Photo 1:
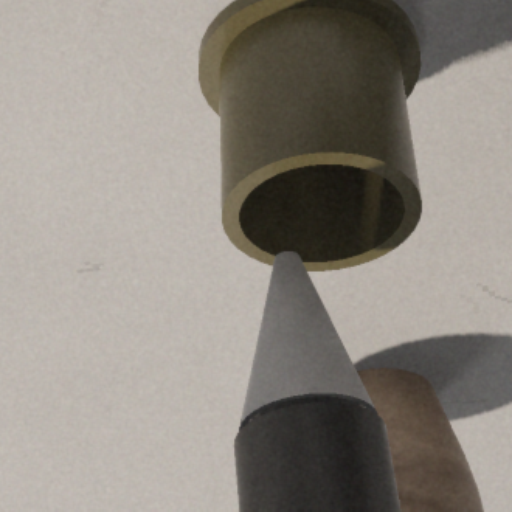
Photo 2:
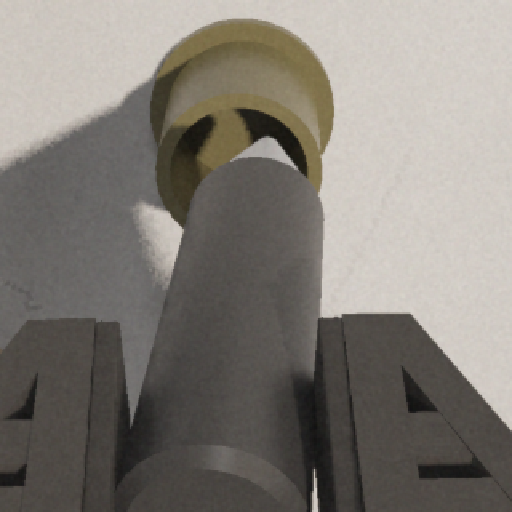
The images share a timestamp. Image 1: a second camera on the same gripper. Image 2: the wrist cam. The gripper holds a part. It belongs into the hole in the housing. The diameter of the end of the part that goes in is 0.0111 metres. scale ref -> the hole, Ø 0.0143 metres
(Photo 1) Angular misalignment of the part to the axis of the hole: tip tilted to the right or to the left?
Left

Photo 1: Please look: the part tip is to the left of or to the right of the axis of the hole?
Left

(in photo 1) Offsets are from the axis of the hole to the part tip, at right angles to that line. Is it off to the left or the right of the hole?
left

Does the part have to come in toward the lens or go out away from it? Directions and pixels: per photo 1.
in

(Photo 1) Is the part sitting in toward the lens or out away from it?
out
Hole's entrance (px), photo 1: [321, 216]
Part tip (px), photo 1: [287, 258]
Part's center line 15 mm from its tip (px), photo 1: [307, 415]
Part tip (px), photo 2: [267, 147]
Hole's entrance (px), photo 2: [238, 174]
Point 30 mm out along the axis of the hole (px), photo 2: [231, 321]
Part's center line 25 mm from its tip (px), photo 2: [249, 262]
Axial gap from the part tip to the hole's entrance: 1.8 mm
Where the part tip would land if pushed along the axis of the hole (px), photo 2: [267, 140]
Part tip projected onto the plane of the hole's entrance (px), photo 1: [286, 241]

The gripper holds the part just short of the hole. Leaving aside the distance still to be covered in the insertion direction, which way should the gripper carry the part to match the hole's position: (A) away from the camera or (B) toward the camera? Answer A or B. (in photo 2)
A

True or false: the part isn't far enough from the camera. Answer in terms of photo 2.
True
